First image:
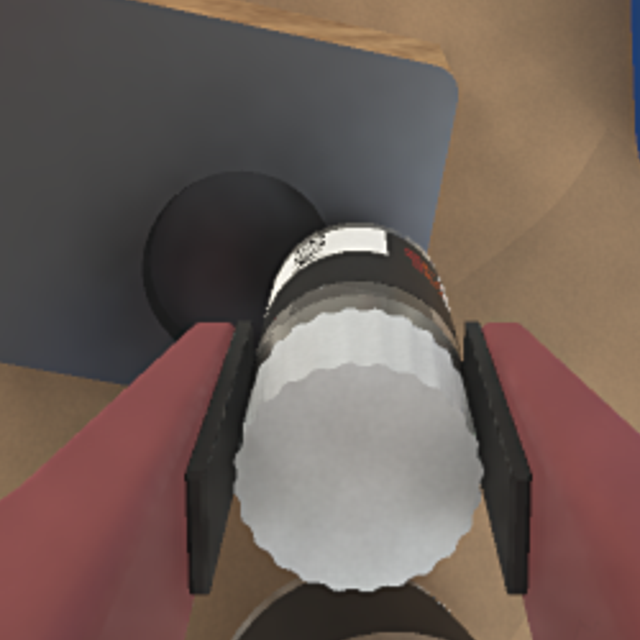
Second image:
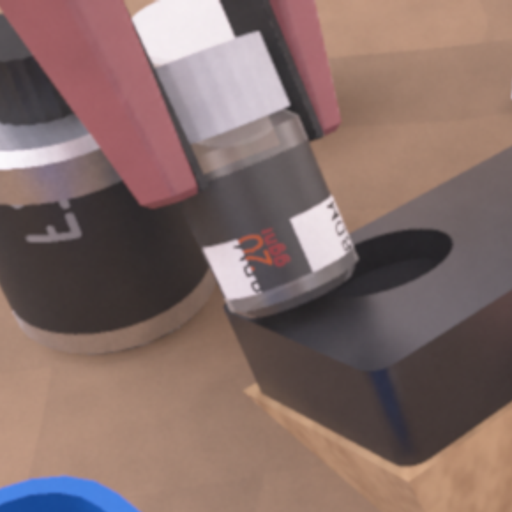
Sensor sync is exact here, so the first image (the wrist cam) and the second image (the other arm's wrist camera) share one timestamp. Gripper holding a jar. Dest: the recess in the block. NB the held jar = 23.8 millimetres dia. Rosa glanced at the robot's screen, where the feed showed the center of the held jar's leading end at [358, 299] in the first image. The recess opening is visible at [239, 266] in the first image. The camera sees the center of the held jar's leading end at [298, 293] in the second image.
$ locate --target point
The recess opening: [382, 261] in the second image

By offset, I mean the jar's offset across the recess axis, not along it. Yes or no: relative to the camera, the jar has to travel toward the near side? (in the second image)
No

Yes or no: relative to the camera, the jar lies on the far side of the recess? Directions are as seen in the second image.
No

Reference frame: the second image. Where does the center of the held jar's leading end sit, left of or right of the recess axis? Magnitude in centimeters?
1.60 cm left

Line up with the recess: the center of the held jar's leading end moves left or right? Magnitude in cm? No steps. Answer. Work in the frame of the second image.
1.60 cm right

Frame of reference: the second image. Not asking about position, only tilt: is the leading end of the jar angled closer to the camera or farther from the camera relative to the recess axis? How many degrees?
11 deg closer

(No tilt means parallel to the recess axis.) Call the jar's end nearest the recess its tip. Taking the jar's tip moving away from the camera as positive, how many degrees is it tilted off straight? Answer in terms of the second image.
-11°

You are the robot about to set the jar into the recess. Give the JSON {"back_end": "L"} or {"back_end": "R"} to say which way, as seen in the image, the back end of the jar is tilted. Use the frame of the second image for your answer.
{"back_end": "L"}

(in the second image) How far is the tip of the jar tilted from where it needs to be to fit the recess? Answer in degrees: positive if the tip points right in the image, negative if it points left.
+3°
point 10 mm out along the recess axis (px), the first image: [234, 279]
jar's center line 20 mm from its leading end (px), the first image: [358, 367]
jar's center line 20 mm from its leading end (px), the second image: [250, 184]
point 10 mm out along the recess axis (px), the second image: [365, 211]
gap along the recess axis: 0.21 cm
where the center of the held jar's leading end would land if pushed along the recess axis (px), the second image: [303, 303]
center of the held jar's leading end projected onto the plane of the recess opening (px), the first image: [357, 296]

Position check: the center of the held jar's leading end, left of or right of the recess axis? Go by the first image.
right

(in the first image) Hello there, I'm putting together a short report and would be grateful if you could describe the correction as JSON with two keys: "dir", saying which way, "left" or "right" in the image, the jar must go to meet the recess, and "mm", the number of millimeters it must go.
{"dir": "left", "mm": 16.7}
